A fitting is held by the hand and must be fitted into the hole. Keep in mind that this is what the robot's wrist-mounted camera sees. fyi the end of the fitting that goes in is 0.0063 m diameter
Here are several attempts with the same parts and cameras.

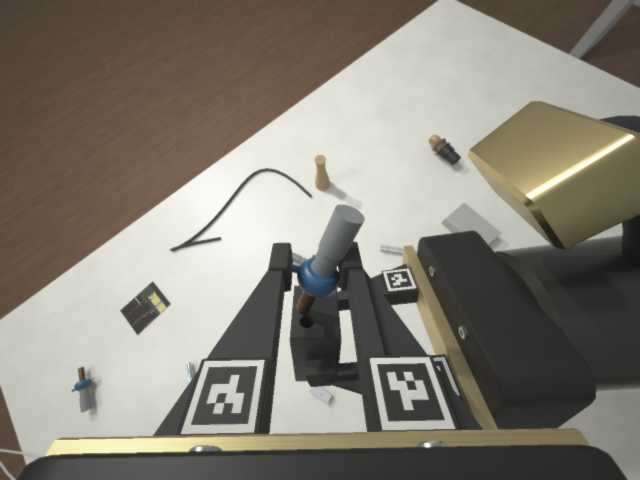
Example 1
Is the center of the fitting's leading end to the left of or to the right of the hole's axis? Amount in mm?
left, 1.7 mm
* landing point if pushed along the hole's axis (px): (302, 313)
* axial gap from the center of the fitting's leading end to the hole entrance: 3.1 mm

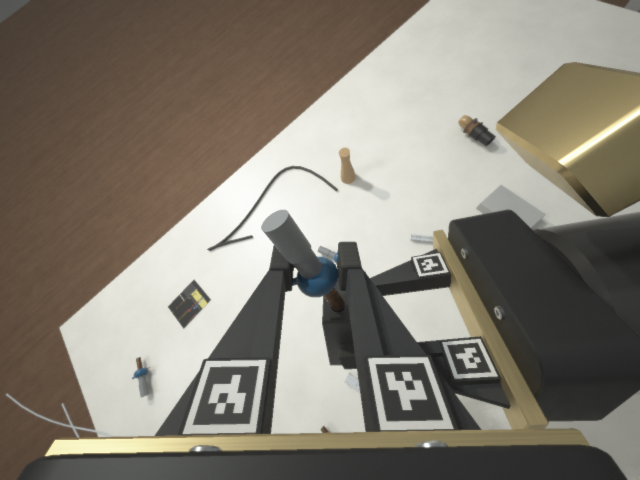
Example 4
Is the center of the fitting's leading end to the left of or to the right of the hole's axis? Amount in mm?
right, 0.4 mm
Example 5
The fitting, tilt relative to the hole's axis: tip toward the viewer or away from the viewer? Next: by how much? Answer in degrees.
away, 1 degree
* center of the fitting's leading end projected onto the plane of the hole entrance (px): (338, 308)
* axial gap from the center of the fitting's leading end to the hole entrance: 2.4 mm

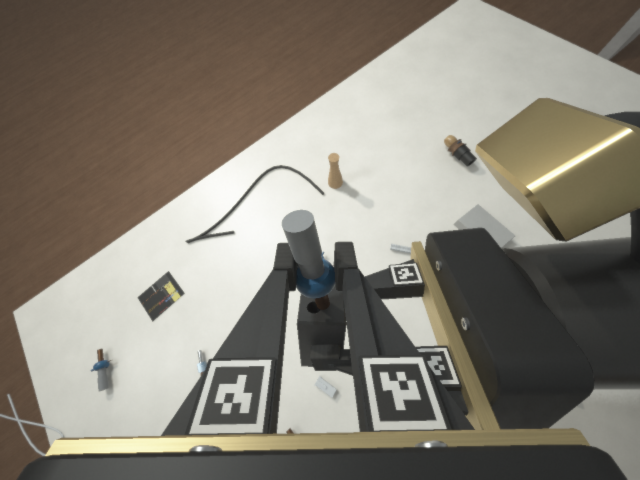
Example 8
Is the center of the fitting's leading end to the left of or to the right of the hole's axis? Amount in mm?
right, 4.5 mm
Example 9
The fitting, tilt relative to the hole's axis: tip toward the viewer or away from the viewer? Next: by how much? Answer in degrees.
away, 8 degrees
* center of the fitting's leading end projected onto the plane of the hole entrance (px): (323, 305)
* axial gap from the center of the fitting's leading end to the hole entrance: 0.8 mm

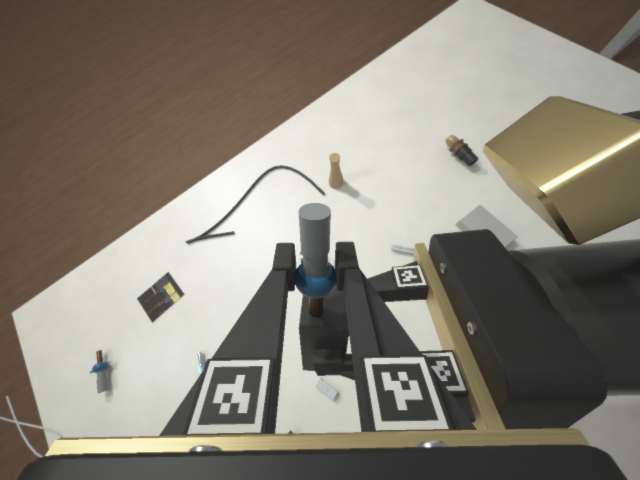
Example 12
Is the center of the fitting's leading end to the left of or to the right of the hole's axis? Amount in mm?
0.0 mm
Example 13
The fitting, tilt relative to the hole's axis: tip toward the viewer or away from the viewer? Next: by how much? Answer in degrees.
0 degrees
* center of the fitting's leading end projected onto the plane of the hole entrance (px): (316, 310)
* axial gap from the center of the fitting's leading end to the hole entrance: 0.1 mm

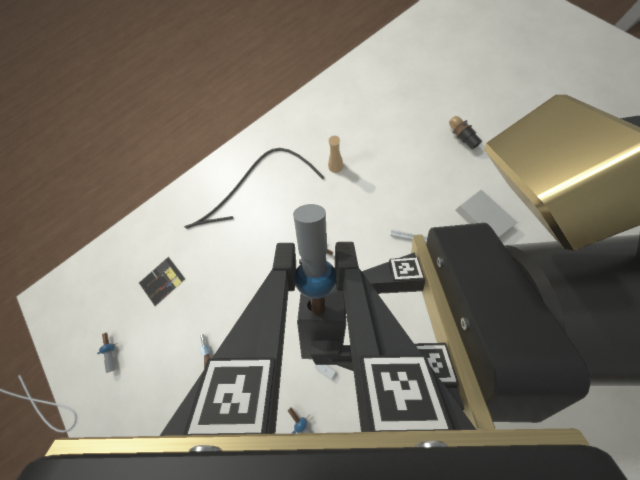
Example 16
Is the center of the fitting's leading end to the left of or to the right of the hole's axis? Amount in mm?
right, 2.0 mm
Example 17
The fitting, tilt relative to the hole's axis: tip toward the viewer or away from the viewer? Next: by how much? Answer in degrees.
toward, 3 degrees
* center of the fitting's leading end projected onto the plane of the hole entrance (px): (318, 309)
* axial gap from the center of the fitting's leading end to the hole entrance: 0.4 mm

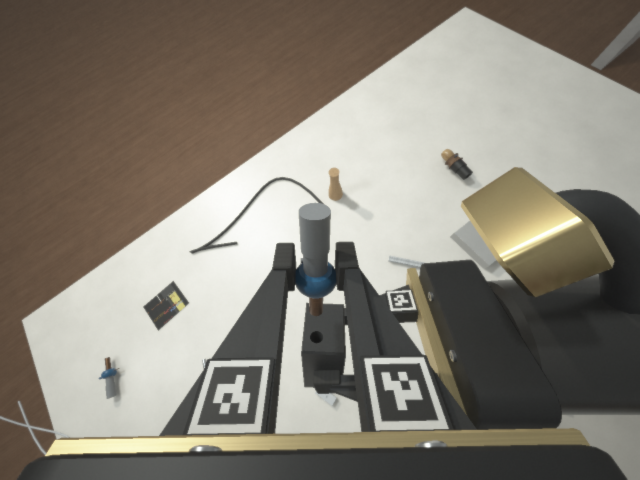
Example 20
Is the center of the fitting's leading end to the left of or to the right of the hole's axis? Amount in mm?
0.0 mm
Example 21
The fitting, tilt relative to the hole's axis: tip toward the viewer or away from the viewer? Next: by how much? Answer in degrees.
0 degrees
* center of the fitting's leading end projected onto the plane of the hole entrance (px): (316, 336)
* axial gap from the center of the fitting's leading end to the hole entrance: 22.6 mm

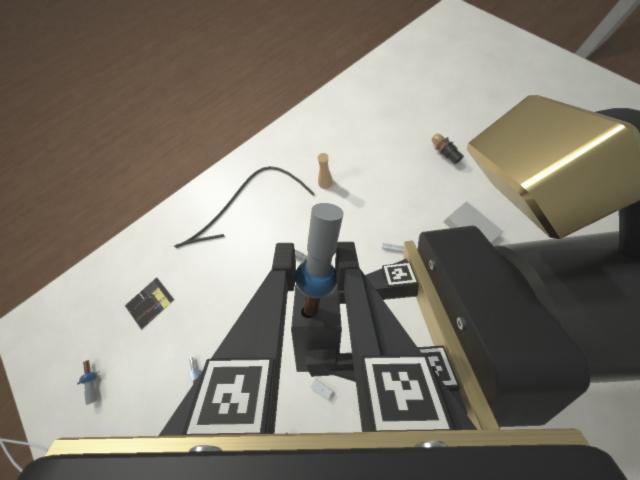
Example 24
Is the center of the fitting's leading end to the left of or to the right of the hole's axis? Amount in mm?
right, 1.2 mm
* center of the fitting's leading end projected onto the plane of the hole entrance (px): (310, 311)
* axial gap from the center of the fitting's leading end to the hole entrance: 0.5 mm

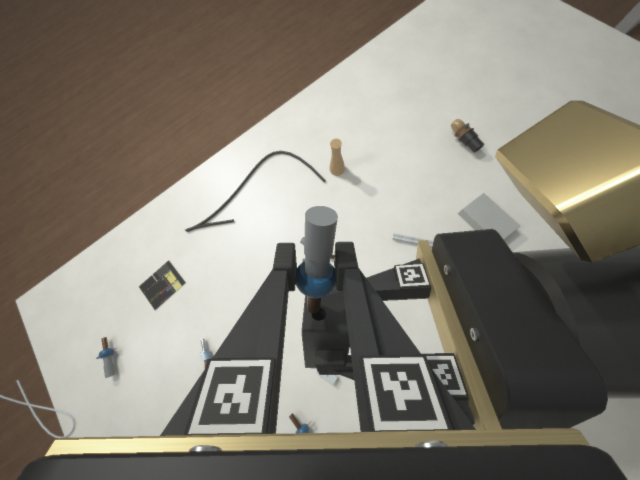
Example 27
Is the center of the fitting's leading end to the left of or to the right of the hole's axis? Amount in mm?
left, 2.5 mm
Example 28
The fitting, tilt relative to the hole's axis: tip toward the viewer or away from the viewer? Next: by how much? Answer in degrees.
0 degrees
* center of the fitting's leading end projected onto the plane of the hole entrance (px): (313, 308)
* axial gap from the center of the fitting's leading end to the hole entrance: 0.6 mm
